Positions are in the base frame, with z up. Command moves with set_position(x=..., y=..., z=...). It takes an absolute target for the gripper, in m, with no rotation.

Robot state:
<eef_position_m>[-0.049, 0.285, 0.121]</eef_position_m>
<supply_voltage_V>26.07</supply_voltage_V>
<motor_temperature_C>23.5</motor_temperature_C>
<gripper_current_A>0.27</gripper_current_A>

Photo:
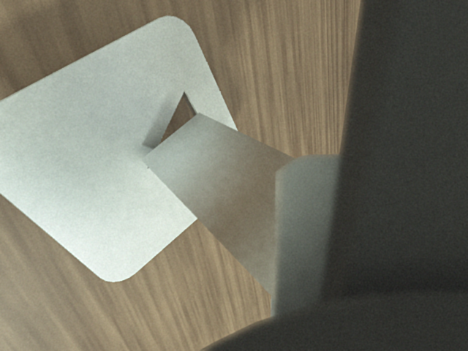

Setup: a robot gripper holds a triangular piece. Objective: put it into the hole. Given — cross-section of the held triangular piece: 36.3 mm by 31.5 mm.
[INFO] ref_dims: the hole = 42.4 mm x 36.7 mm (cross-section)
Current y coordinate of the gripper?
0.285 m
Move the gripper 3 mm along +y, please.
set_position(x=-0.049, y=0.288, z=0.121)
